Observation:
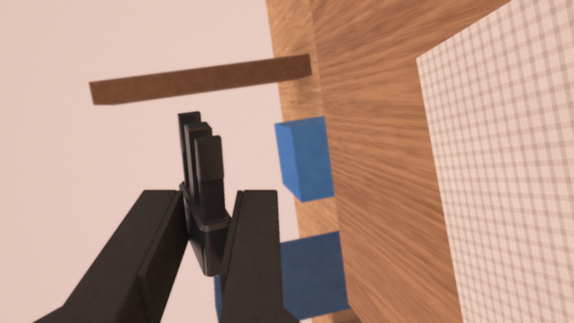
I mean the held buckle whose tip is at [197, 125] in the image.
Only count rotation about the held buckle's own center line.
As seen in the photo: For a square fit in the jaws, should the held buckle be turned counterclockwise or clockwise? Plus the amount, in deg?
clockwise, 25 degrees
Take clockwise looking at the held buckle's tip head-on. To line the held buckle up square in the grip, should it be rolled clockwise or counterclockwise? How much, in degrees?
clockwise, 25 degrees
